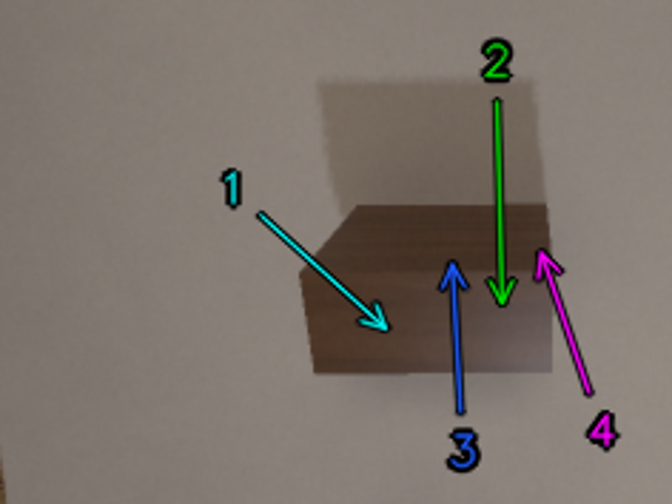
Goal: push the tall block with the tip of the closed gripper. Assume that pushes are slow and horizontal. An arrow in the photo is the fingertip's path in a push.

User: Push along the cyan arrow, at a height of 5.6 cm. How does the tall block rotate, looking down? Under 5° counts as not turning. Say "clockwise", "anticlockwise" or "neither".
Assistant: anticlockwise
